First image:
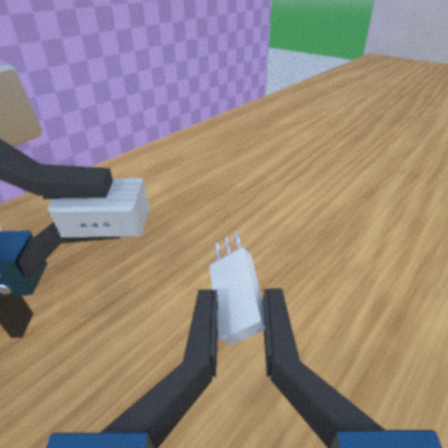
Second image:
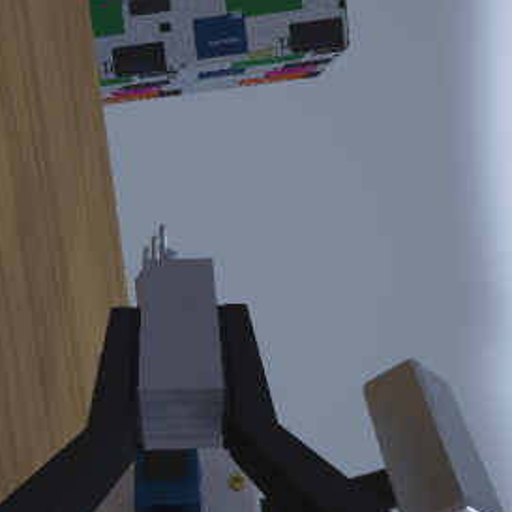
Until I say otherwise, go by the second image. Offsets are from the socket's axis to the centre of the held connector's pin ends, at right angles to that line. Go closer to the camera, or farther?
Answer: Closer.
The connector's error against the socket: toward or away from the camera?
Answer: Away
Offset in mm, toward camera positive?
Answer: -40 mm
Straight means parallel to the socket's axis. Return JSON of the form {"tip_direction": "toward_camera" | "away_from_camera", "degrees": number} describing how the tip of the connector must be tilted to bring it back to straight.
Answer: {"tip_direction": "away_from_camera", "degrees": 8}
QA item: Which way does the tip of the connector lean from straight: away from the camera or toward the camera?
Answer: The tip leans 8° toward the camera.
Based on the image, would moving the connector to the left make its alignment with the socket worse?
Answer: Yes
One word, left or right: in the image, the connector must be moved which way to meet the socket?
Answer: right
